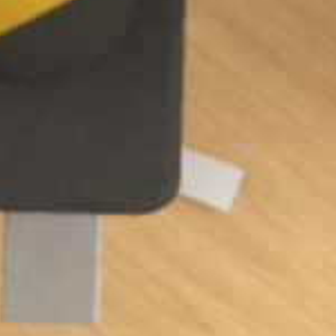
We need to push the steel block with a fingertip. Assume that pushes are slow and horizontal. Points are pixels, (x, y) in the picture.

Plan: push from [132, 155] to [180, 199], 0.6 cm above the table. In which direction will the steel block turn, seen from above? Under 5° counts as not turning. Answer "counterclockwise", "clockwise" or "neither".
counterclockwise
